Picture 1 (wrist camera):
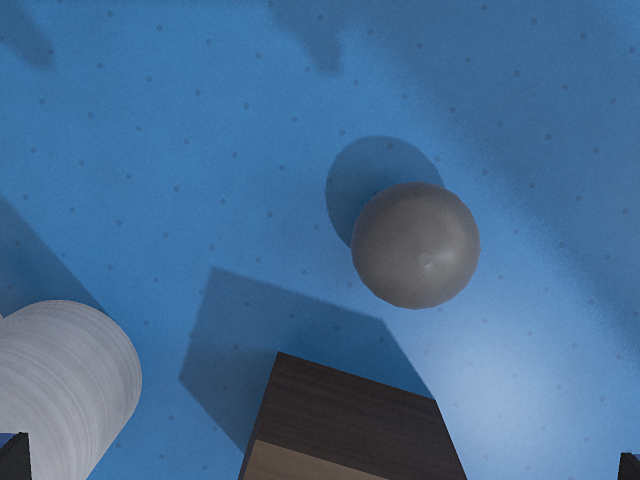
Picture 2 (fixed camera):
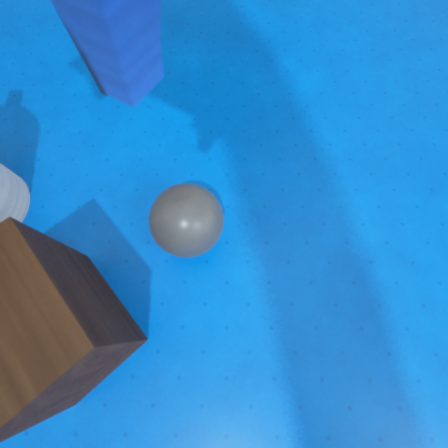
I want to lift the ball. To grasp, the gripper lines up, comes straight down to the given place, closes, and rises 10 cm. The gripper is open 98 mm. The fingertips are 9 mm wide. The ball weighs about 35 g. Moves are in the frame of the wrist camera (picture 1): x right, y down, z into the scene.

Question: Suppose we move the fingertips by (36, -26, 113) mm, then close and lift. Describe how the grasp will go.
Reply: It's held firmly, and lifts cleanly.

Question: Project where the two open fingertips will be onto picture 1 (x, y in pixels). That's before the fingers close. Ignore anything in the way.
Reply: (284, 267) and (548, 274)

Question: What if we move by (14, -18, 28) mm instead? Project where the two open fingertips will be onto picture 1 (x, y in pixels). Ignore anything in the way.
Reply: (160, 323) and (611, 337)
